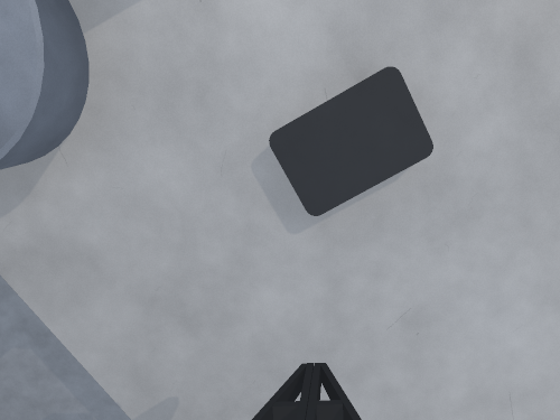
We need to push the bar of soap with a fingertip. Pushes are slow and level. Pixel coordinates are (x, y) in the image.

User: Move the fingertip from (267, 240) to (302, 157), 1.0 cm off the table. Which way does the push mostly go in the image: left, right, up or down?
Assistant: up

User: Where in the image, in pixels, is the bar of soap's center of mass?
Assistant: (351, 145)

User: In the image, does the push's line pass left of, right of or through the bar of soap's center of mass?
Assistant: Left of it

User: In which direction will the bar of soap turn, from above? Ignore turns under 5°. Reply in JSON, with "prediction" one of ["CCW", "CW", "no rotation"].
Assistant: {"prediction": "CW"}
